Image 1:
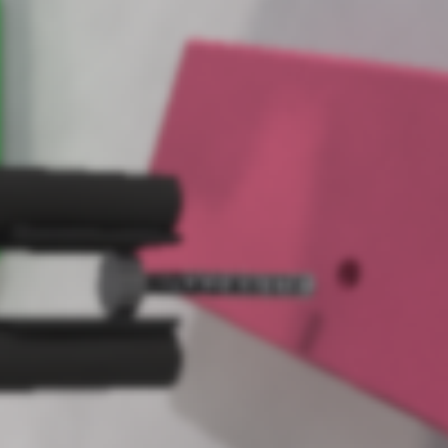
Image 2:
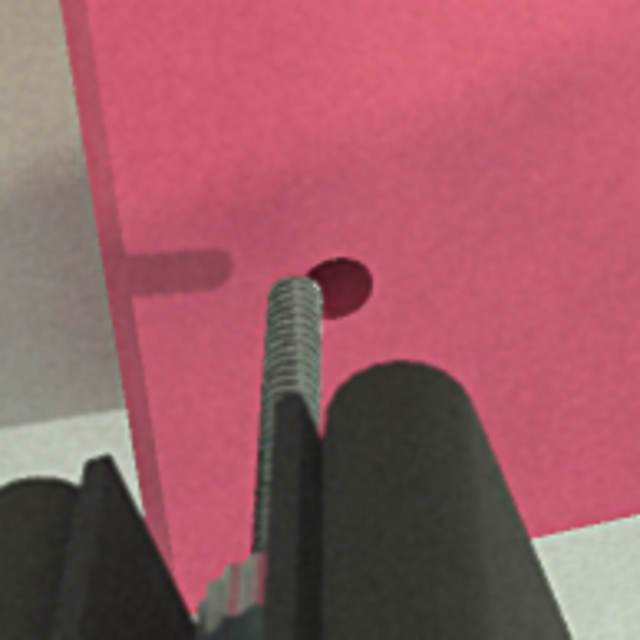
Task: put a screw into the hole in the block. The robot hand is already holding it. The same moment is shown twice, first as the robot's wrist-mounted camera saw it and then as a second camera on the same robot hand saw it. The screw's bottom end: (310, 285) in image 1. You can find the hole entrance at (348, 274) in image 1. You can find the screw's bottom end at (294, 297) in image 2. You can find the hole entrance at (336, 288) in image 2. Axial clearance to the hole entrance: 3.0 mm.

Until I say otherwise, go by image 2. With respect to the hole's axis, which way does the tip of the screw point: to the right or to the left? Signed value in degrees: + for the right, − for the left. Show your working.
Tip at (294, 297)
10 mm back along its center line: (289, 419)
If it were straight, that would be at (330, 433)
The difference has a component of 35.3 px to the left
At about 20.9 px/mm, that's 35.3 / 20.9 = 1.7 mm
Its rear end leans asin(1.7 / 10) = 10° that way, so its tip points to the right
So: 10
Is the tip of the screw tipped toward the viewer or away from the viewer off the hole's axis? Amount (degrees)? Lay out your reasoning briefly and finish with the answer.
Tip at (294, 297)
10 mm back along its center line: (289, 419)
If it were straight, that would be at (330, 433)
The difference has a component of 21.3 px toward the viewer
At about 15.56 px/mm, that's 21.3 / 15.56 = 1.4 mm
Its rear end leans asin(1.4 / 10) = 8° that way, so its tip points away from the viewer
So: away, 8°
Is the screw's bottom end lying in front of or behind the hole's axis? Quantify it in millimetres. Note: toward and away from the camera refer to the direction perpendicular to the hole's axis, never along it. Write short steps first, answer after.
Image 2: tip at (294, 297), hole at (336, 288)
Image 1: tip at (310, 285), hole at (348, 274)
Let g be the gap along the axis, d the offset away from image 2's camera, and s the offset to the right in image 2
s ≈ -2.3 mm
In image 2 it looks -0.2 mm out along the axis: 0.66 g + 0.75 d + 0.01 s = -0.2
In image 1 it looks 4.1 mm out along the axis: 0.73 g - 0.68 d + 0.03 s = 4.1
Solving: g = 3.0 mm, d = -2.9 mm
So: in front, 2.9 mm
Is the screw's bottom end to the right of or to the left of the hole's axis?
left
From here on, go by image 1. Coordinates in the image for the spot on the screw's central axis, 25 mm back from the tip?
(114, 283)
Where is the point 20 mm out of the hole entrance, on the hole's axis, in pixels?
(214, 242)
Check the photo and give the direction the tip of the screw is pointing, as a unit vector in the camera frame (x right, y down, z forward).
[0.89, 0.00, 0.47]
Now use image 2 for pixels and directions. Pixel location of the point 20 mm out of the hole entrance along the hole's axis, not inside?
(419, 573)
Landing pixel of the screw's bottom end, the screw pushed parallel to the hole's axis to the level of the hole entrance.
(285, 260)
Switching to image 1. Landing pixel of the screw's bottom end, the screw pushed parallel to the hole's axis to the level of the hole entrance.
(328, 289)
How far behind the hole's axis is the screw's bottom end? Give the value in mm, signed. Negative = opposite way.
2.9
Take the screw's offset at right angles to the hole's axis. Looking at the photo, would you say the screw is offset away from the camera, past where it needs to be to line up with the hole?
Yes
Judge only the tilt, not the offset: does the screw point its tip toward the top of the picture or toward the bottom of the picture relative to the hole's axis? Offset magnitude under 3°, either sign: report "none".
up
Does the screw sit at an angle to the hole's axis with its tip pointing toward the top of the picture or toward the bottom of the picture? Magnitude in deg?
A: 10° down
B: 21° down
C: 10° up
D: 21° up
C
